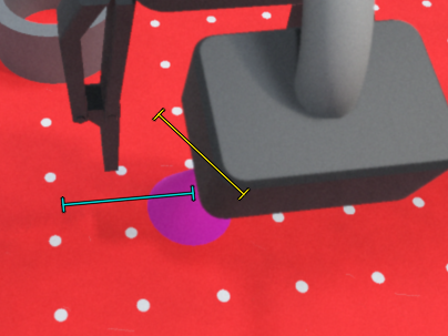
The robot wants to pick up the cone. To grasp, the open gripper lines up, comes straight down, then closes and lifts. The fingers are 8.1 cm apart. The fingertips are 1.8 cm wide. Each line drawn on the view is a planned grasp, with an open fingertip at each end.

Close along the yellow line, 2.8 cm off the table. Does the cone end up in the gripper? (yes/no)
no
